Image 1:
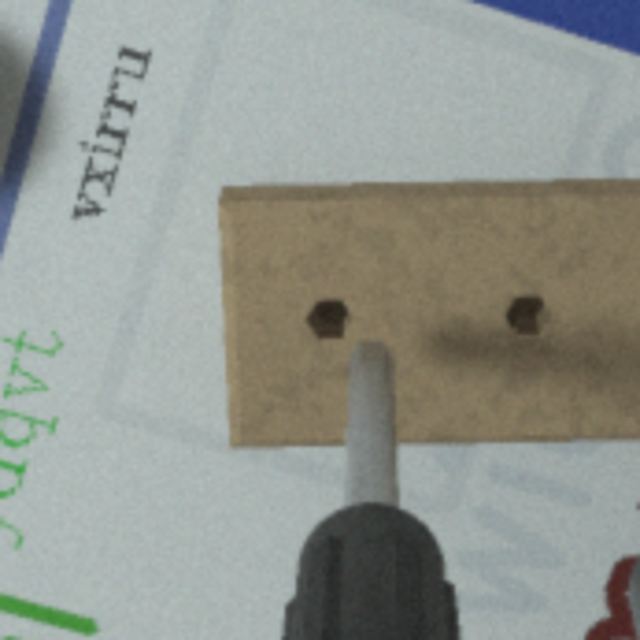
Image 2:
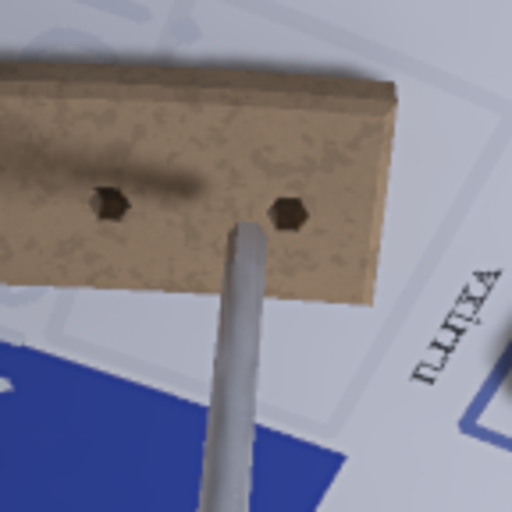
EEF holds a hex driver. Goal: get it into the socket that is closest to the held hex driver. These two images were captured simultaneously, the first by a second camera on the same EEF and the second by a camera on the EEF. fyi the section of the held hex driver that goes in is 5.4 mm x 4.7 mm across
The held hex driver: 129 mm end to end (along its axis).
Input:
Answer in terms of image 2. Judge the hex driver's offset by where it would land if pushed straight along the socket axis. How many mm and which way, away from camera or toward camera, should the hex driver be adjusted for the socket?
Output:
1 mm away from the camera.
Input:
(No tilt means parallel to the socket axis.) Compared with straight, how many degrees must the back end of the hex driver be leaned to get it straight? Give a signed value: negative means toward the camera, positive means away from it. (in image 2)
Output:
-5.7°
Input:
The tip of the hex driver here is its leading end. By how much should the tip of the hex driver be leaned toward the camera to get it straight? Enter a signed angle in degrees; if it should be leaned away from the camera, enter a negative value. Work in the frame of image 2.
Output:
-5.7°
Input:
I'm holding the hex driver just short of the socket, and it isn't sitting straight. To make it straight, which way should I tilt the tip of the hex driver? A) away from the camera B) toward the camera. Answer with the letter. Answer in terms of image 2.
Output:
A
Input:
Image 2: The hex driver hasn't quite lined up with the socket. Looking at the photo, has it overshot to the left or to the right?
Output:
It has overshot to the left.
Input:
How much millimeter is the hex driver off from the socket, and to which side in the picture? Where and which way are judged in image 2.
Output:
5 mm to the left
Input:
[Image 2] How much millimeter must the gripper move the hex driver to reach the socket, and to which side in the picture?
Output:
5 mm to the right
